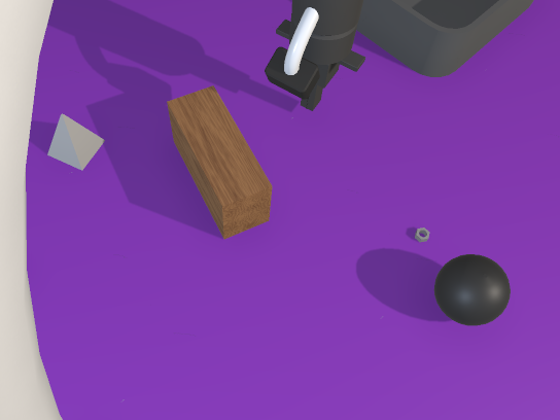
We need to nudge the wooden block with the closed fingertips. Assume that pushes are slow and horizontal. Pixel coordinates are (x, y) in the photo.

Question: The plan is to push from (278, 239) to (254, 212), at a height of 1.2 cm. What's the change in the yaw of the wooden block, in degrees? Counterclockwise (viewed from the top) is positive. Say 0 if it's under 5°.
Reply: 0
